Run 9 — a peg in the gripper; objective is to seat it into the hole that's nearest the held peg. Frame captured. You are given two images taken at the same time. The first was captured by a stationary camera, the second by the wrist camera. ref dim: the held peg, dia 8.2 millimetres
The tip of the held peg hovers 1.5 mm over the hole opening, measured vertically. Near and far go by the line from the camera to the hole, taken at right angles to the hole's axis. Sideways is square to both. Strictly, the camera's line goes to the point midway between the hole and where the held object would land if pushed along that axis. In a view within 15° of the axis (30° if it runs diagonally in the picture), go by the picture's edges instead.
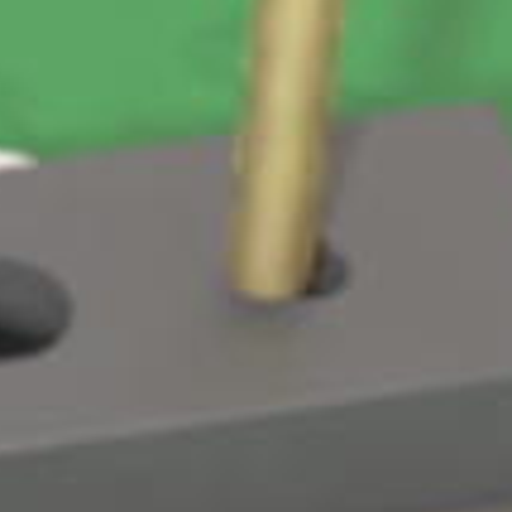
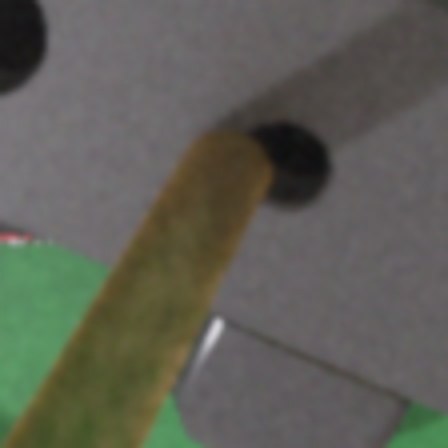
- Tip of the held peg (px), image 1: (266, 273)
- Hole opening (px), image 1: (303, 265)
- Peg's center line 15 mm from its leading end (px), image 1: (282, 140)
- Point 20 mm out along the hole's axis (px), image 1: (327, 103)
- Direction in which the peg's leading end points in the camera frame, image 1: [0.00, 0.84, 0.54]
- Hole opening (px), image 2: (284, 166)
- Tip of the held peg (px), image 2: (225, 171)
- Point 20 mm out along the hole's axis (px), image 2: (219, 283)
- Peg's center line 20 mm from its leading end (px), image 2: (170, 270)
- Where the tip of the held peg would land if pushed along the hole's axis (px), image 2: (230, 162)
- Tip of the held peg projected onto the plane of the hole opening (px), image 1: (264, 285)

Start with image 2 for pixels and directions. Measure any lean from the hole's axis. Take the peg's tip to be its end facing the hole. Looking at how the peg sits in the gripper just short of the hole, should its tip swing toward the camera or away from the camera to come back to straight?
Its tip should swing 6.9° toward the camera.

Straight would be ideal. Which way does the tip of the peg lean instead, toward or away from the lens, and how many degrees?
Away from the lens, 6.9°

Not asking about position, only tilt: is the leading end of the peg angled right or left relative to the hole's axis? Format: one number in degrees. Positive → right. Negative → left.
-1.4

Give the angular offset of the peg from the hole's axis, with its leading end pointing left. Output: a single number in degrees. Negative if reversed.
+1.4

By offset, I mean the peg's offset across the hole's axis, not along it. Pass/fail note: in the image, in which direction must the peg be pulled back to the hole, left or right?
Right

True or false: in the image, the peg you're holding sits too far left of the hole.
True

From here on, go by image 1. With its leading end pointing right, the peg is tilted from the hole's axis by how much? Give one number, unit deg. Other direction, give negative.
+0.9

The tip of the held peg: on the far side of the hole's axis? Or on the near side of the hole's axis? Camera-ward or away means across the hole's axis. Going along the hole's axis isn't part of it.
Near side
